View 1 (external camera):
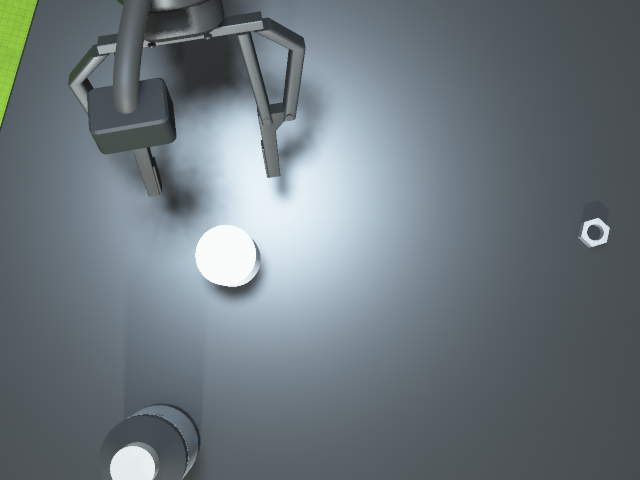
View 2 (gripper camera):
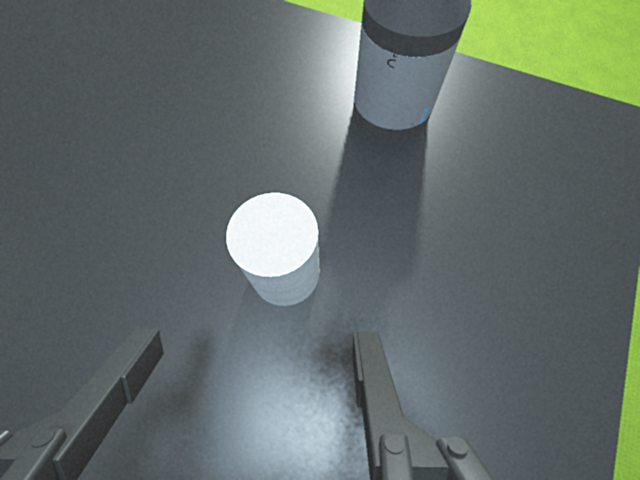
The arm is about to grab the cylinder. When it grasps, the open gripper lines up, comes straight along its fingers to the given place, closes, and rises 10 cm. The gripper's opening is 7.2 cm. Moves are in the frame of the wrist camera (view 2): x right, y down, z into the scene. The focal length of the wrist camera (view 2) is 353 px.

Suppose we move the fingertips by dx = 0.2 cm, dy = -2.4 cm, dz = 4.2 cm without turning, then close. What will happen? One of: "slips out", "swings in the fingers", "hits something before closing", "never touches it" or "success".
success
